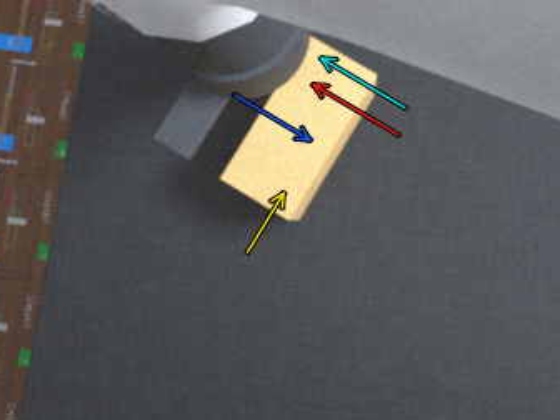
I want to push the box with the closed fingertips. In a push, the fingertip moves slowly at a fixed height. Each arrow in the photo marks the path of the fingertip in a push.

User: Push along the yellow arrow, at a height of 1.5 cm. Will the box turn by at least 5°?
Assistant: No
